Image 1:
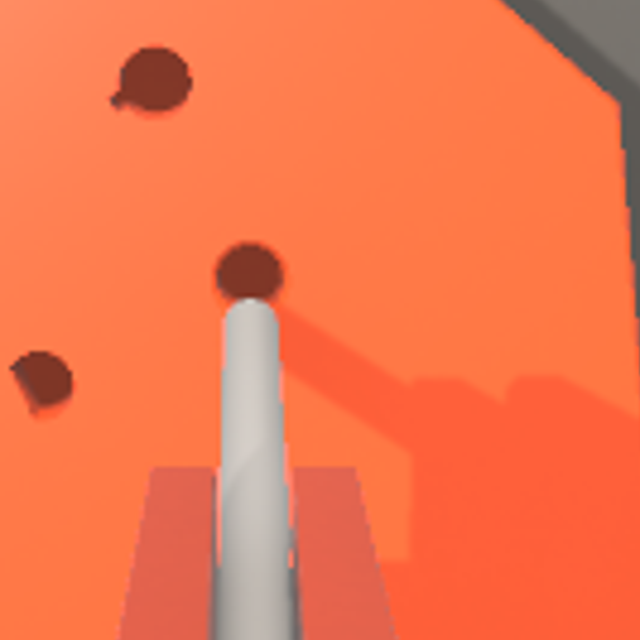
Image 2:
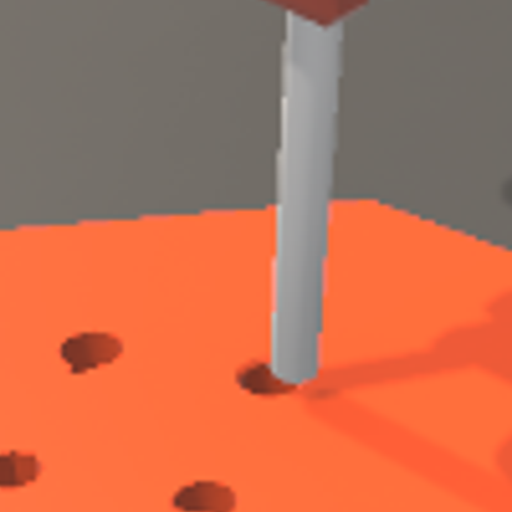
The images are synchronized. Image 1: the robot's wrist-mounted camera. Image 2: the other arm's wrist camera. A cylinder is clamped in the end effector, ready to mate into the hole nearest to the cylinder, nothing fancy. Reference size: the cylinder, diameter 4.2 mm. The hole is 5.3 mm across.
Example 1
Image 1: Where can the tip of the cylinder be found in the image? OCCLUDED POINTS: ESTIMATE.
(250, 326)
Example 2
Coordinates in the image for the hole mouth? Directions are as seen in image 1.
(250, 281)
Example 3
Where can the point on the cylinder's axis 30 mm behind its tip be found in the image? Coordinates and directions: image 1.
(254, 528)
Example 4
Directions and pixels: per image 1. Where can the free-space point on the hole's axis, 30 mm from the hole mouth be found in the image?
(250, 417)
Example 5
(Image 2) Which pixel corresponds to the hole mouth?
(270, 375)
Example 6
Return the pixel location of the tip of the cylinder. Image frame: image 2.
(294, 368)
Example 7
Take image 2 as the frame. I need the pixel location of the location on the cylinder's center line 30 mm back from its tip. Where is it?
(313, 48)
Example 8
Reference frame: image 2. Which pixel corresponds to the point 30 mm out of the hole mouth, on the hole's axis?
(258, 52)
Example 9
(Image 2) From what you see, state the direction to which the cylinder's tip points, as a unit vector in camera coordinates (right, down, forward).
[-0.02, 0.72, 0.70]
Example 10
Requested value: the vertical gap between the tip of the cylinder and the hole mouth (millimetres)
2.0 mm
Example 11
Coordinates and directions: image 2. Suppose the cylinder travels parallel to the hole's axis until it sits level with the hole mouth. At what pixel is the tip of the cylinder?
(294, 387)
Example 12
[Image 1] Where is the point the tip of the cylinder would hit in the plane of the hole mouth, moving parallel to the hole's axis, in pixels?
(250, 318)
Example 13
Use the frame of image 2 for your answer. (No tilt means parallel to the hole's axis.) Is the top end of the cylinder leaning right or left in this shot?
Right.
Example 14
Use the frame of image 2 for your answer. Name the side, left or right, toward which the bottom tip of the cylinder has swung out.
left
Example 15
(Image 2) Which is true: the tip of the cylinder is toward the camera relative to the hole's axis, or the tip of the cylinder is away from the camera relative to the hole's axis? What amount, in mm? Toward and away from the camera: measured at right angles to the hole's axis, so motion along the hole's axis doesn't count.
toward, 2.0 mm
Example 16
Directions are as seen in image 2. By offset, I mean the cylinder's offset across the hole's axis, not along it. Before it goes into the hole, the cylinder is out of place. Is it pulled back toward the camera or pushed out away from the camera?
Pulled back
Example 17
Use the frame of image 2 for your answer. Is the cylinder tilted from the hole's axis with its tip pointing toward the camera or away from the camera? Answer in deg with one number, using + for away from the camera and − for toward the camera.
+3.5
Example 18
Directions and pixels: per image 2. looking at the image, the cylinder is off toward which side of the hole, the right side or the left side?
the right side
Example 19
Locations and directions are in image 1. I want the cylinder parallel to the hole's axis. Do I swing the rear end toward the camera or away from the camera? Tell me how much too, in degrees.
toward, 5.3°
